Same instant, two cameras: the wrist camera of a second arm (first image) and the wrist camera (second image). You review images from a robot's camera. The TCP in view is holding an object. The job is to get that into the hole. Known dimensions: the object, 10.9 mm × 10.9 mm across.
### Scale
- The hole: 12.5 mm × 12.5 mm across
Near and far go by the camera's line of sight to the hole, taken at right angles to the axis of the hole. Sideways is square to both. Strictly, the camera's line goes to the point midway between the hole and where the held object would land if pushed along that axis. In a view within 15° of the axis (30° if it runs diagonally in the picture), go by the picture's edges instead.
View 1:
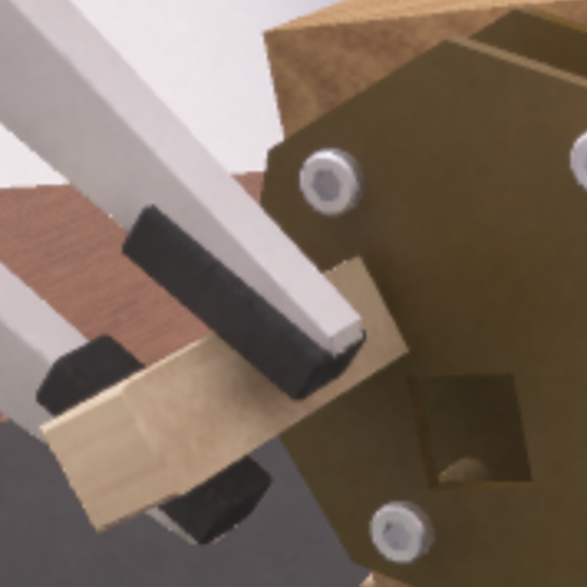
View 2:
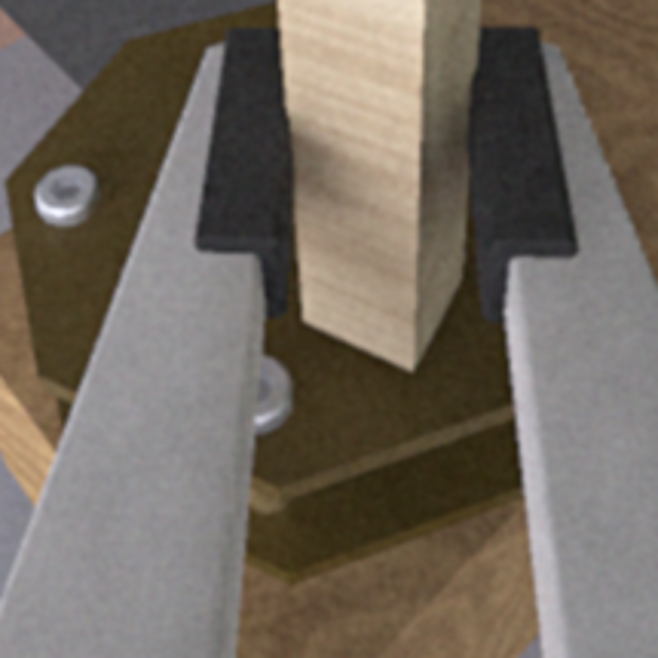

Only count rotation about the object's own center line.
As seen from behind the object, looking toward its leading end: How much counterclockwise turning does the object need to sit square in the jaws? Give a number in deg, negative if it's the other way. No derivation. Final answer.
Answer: 26

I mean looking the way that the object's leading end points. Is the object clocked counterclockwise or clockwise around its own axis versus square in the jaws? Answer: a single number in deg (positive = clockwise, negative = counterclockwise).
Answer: 26

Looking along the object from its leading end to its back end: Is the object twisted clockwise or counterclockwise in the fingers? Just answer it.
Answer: counterclockwise

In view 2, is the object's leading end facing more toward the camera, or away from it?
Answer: away

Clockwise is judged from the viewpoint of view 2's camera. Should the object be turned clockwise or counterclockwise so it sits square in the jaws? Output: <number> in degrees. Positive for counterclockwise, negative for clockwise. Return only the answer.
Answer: 26
